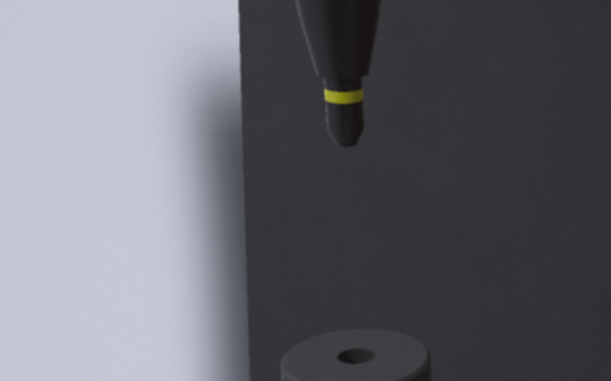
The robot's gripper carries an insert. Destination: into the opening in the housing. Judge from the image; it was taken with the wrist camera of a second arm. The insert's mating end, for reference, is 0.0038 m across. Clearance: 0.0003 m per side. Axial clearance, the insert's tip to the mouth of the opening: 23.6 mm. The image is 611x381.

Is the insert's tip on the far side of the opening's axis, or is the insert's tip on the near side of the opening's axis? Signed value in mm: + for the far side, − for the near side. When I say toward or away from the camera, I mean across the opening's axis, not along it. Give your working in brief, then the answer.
Tip at [346, 143], opening at [356, 356]
Gap along the axis ≈ 23.6 mm
Pushed straight in, it lands at [360, 350]
Its miss has a component of 5.1 px to the far side
Scale that way ≈ 3.55 px/mm
Offset = 5.1 / 3.55 = 1.4 mm
Answer: 1.4
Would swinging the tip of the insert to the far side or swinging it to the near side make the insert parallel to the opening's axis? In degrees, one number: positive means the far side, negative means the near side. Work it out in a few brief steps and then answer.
If it were straight, the insert would be seen about 79° from end-on
It's seen about 73° from end-on
Its tail end leans 79 - 73 = 6° to the near side, so its tip points to the far side
Answer: -6
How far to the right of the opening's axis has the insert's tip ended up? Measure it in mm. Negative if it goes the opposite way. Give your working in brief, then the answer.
Tip at [346, 143], opening at [356, 356]
Gap along the axis ≈ 23.6 mm
Pushed straight in, it lands at [360, 350]
Its miss has a component of 5.3 px right
Scale that way ≈ 8.77 px/mm
Offset = 5.3 / 8.77 = 0.6 mm
Answer: 0.6
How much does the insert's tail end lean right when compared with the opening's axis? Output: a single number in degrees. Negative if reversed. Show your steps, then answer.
Tip at [346, 143]
10 mm back along its center line: [341, 42]
If it were straight, that would be at [339, 41]
The difference has a component of 1.4 px right
At about 10.27 px/mm, that's 1.4 / 10.27 = 0.1 mm
Its tail end leans asin(0.1 / 10) = 1° that way, so its tip points left
Answer: 1
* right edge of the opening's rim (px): [374, 354]
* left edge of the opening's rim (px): [337, 357]
